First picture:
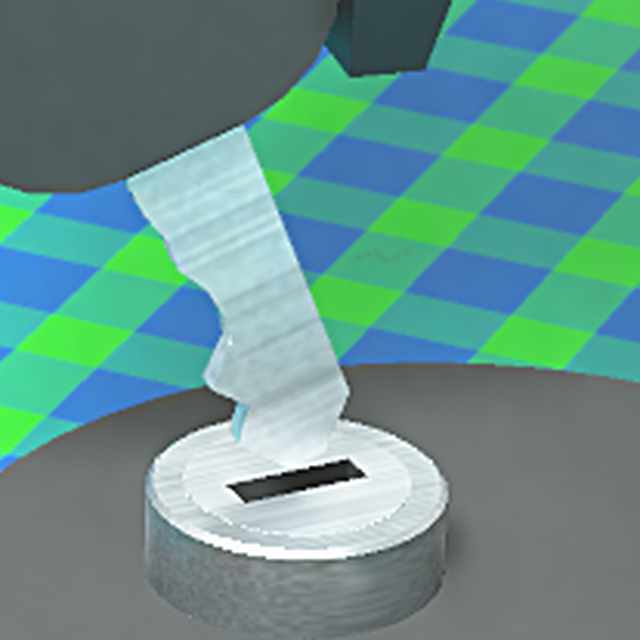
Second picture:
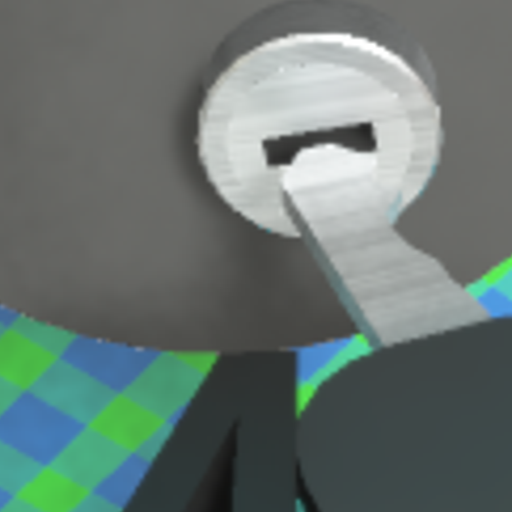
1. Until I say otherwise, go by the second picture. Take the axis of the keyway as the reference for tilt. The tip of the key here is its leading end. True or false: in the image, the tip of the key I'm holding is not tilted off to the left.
False

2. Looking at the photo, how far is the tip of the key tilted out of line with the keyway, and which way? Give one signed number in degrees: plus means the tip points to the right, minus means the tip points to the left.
-21°

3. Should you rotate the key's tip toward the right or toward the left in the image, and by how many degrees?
Toward the right, 21°

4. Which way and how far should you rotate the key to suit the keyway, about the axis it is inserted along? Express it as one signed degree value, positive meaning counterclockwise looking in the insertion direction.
+11°
